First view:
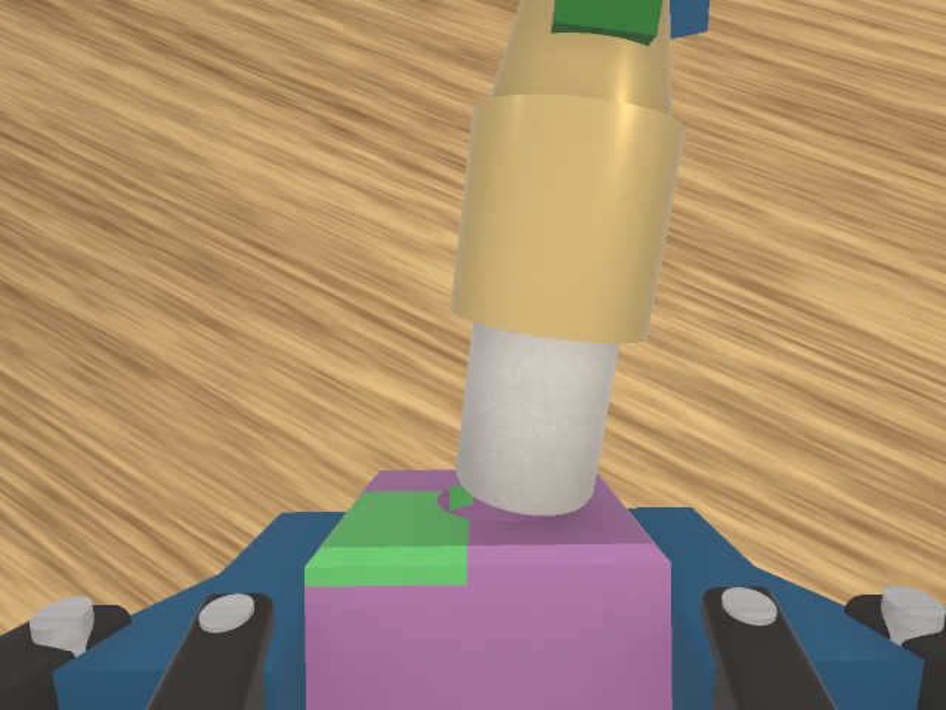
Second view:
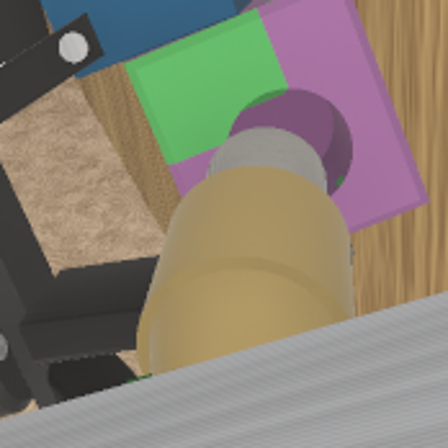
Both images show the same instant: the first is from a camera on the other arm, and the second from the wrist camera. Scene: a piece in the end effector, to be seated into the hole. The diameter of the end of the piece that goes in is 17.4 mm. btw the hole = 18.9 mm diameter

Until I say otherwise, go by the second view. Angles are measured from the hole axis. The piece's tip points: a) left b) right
b
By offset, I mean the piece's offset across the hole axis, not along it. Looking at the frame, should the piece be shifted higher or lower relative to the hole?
Higher
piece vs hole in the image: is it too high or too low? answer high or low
low
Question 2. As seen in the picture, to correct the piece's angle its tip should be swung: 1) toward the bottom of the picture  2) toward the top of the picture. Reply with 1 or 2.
1
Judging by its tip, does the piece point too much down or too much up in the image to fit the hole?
up
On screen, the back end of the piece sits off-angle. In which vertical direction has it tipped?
Down
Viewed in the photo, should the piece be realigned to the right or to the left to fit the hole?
Right
